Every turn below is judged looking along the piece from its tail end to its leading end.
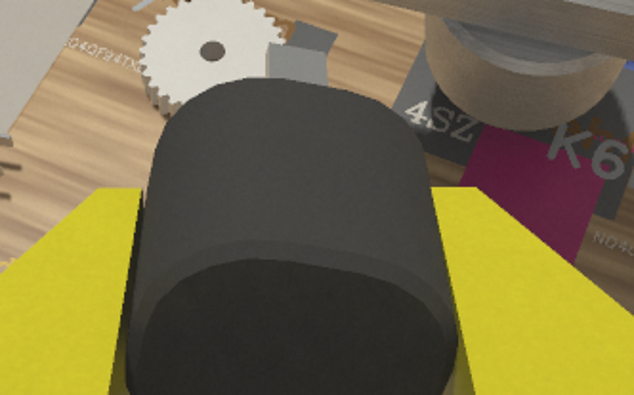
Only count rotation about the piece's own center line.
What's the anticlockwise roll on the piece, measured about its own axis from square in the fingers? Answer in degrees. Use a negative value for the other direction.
-13

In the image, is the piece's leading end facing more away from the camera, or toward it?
Away
